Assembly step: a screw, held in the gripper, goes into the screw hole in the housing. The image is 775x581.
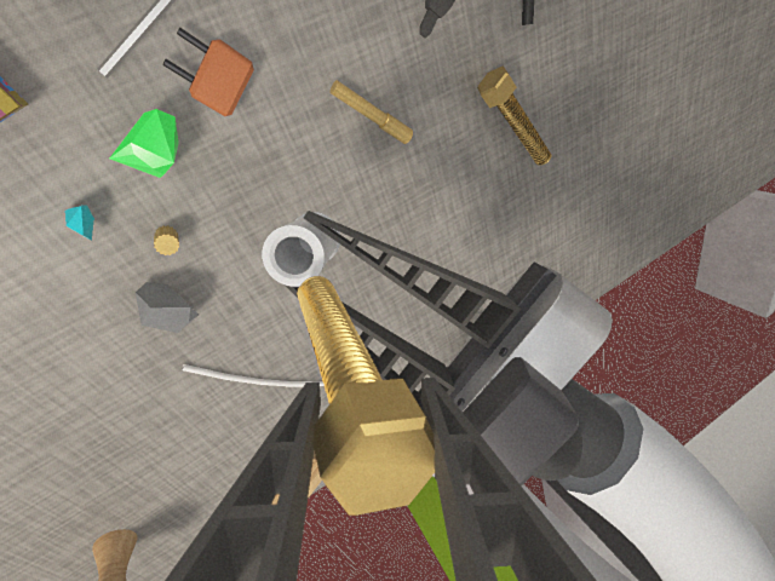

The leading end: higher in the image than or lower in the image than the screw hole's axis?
lower

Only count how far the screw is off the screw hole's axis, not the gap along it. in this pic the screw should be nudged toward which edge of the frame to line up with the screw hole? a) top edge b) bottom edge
a

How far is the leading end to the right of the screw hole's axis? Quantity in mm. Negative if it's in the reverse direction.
+10.4

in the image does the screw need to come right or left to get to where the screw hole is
left

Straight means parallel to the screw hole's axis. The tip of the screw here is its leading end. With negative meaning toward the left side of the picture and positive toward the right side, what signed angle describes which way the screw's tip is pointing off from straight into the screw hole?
-17°

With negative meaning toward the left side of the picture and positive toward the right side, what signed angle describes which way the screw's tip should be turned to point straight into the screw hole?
+17°

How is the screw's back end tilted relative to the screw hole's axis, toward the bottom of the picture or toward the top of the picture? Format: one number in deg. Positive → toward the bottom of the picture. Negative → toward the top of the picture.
+9

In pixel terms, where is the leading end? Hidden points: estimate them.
(316, 292)

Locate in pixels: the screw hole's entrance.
(293, 256)

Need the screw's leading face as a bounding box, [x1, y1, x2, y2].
[299, 276, 332, 307]

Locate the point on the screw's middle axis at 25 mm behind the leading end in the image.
(326, 318)

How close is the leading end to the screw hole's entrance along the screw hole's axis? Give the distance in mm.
7.1 mm

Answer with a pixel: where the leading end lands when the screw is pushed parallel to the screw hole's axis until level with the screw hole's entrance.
(318, 288)

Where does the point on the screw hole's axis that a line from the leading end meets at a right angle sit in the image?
(289, 259)
